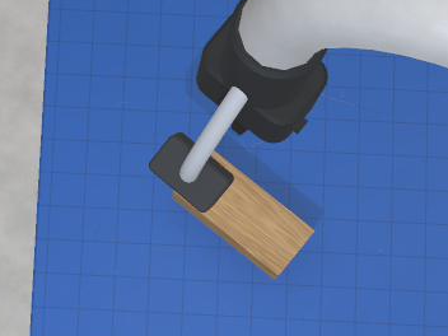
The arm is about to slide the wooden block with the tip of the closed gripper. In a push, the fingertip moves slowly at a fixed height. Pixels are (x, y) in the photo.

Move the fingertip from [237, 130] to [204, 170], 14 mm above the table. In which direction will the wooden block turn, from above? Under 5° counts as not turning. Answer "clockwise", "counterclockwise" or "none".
counterclockwise
